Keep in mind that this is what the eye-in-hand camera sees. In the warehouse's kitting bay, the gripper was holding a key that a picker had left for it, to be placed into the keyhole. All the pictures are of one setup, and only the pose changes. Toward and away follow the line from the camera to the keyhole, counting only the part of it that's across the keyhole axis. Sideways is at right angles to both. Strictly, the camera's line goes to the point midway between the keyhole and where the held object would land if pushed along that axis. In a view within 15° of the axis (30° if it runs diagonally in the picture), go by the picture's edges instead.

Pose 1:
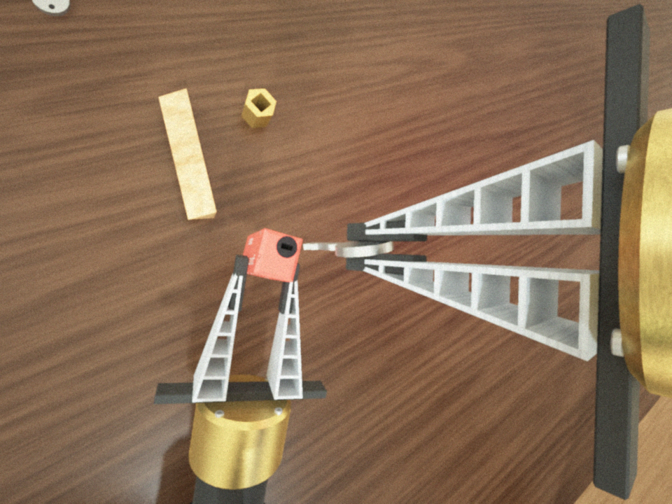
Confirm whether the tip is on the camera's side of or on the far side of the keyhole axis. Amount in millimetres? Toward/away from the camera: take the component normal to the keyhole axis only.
2 mm to the far side

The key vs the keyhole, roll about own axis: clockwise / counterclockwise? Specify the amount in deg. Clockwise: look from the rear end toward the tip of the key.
25.0° counterclockwise

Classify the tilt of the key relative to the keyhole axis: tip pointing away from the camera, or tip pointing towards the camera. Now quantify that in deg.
17.1° towards

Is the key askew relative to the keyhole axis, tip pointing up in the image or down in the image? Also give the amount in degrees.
6.4° up

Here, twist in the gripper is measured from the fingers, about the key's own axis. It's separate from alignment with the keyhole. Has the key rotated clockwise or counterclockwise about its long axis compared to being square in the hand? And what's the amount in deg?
11.1° counterclockwise

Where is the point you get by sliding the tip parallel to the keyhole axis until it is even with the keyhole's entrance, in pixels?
[291, 248]

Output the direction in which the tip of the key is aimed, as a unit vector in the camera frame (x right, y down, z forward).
[-0.66, -0.02, 0.75]

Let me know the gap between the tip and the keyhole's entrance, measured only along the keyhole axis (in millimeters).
23

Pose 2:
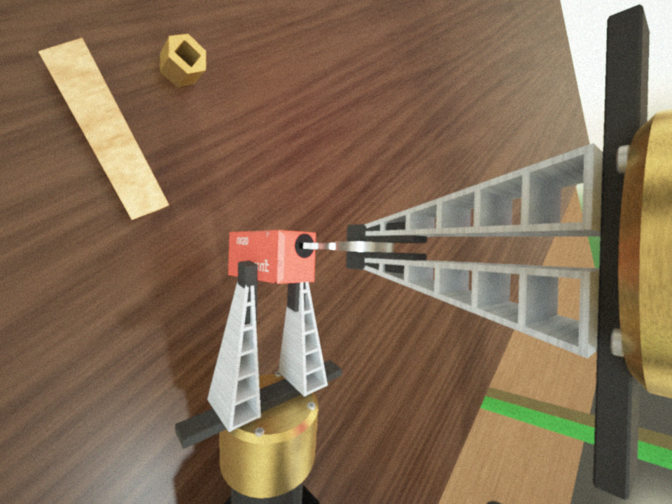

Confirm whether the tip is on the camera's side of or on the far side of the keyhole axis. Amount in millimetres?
0 mm

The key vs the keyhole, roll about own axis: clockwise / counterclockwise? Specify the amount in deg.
0.0°

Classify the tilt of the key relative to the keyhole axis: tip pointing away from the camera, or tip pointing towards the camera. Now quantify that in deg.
0.0°

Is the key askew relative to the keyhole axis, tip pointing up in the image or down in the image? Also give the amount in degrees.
0.0°

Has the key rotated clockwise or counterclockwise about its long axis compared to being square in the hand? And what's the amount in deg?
0.0°

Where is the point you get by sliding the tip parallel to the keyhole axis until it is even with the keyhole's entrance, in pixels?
[304, 245]

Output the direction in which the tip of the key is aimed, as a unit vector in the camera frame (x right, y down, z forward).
[-0.66, -0.02, 0.75]

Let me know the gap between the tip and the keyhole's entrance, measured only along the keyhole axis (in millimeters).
0

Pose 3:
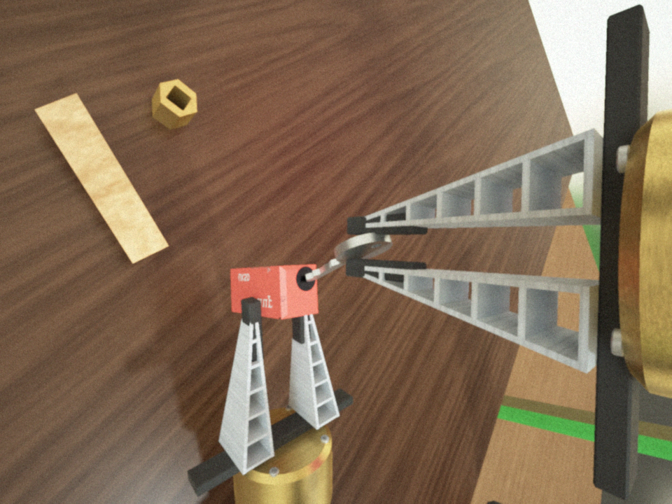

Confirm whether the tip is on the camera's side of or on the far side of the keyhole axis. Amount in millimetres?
1 mm to the camera's side

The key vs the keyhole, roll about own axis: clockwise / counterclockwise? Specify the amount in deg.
1.5° clockwise

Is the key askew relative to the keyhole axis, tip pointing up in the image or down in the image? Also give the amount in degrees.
18.0° down

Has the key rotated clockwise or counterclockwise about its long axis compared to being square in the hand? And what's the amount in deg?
0.1° counterclockwise

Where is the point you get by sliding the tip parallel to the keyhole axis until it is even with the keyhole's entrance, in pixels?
[303, 278]

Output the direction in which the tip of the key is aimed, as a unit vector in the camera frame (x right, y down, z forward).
[-0.62, 0.38, 0.69]

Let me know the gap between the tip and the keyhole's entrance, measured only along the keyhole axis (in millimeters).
3

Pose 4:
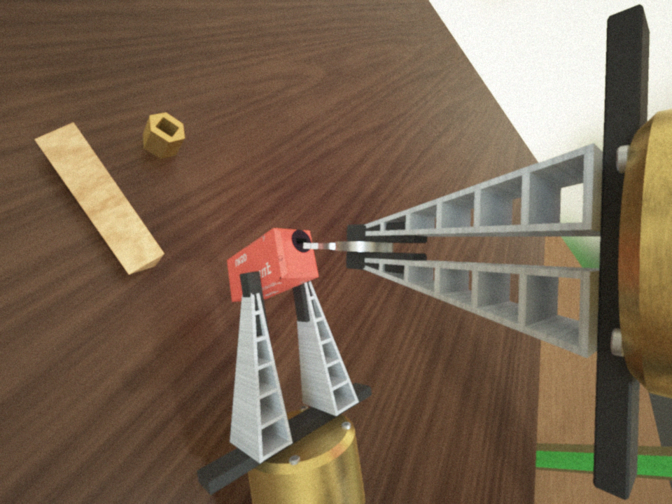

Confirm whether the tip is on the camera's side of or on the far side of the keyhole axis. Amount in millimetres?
2 mm to the camera's side

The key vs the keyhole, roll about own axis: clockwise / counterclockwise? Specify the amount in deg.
0.0°

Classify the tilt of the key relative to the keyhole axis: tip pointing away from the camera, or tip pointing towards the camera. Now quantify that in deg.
9.0° away

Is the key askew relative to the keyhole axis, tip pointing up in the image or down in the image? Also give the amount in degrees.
17.4° up

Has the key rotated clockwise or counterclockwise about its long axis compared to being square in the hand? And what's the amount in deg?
0.0°

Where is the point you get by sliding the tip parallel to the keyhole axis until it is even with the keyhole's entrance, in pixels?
[301, 247]

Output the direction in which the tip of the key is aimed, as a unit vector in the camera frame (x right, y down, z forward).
[-0.66, -0.02, 0.75]

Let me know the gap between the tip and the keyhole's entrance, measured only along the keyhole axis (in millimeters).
3

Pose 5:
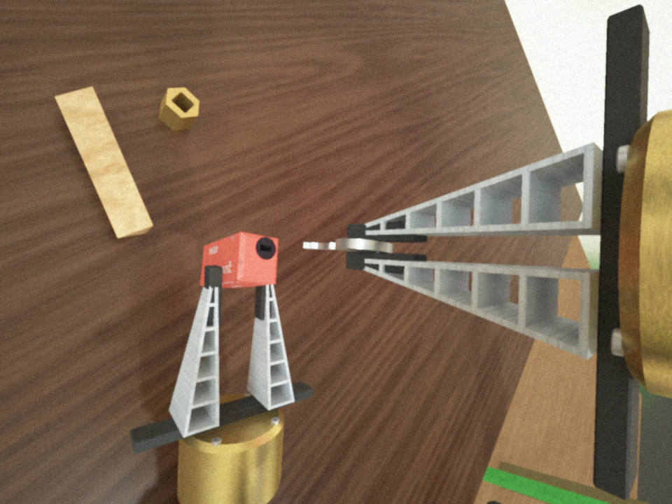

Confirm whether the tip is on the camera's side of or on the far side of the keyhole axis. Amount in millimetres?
8 mm to the far side

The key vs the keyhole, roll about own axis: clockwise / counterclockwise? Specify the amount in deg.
1.6° counterclockwise

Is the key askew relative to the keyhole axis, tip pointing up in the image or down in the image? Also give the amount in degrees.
8.6° up

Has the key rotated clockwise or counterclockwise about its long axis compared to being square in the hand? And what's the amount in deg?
5.5° clockwise

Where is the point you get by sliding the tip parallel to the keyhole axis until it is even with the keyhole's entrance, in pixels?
[279, 251]

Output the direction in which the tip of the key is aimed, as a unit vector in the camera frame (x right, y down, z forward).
[-0.66, -0.02, 0.75]

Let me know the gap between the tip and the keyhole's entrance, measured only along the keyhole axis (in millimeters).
24
